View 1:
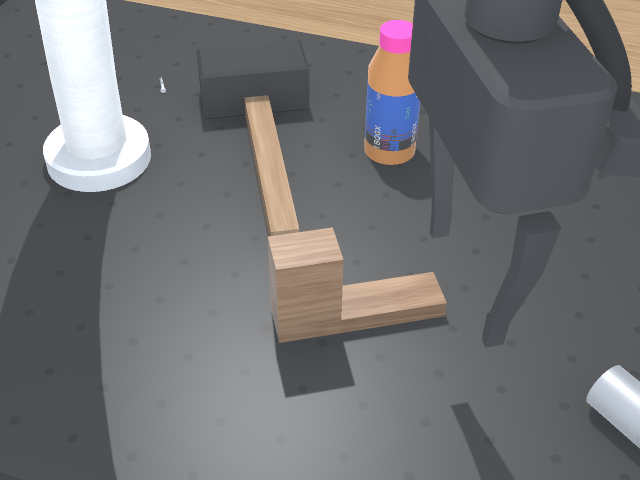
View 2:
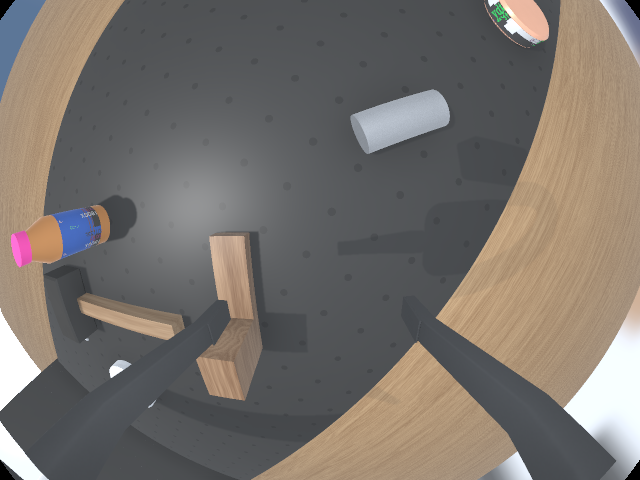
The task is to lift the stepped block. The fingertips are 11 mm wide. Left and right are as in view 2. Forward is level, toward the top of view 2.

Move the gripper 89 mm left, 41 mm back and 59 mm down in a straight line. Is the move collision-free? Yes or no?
Yes
